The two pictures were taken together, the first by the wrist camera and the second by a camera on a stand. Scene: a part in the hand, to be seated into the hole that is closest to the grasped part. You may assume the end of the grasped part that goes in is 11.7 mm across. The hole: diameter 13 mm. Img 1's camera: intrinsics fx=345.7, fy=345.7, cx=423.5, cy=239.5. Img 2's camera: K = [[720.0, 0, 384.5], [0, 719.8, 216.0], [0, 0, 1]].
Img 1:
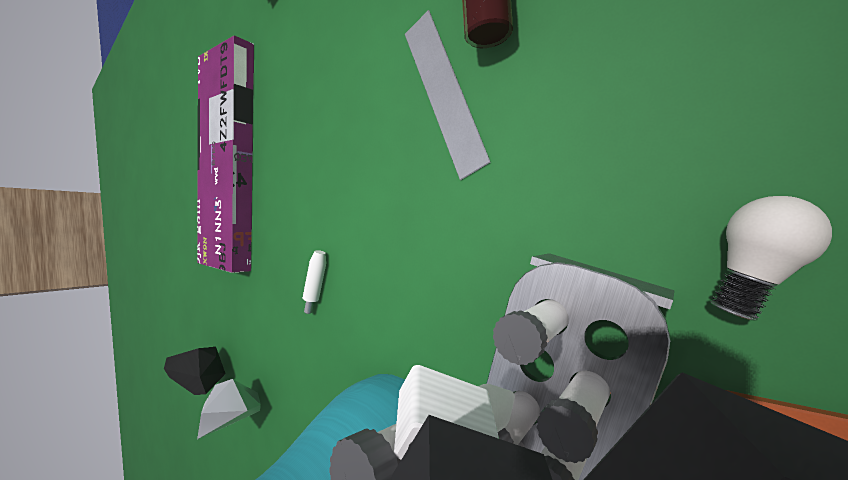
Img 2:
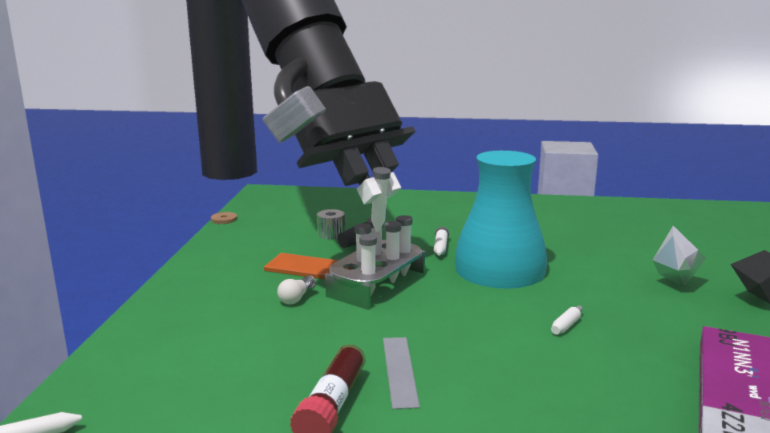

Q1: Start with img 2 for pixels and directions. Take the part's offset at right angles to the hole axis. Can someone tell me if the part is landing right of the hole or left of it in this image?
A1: It's landing left of it.

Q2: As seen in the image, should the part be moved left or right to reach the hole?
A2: Right

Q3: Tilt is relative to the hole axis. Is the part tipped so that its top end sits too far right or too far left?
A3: right

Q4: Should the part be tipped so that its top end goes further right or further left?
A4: left

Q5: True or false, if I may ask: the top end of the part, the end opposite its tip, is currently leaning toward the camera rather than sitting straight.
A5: True

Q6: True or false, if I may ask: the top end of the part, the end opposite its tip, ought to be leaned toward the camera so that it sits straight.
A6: False

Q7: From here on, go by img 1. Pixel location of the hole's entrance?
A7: (536, 363)

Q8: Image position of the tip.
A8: (510, 395)

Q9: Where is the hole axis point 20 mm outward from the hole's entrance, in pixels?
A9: (515, 383)

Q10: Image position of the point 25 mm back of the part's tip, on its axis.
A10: (458, 424)

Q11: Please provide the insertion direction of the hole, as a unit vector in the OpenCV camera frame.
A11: [0.60, -0.03, 0.80]

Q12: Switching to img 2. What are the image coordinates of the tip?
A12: (377, 231)

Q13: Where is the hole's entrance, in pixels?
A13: (380, 264)

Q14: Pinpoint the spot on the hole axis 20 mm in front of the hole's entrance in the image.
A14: (380, 242)

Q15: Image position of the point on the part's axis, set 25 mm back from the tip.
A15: (379, 204)

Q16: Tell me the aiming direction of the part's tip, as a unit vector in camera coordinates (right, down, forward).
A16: [-0.07, 0.90, 0.44]

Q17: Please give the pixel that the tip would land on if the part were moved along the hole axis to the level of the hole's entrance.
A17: (377, 264)

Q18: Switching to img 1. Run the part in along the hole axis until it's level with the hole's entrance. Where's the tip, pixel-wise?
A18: (543, 363)
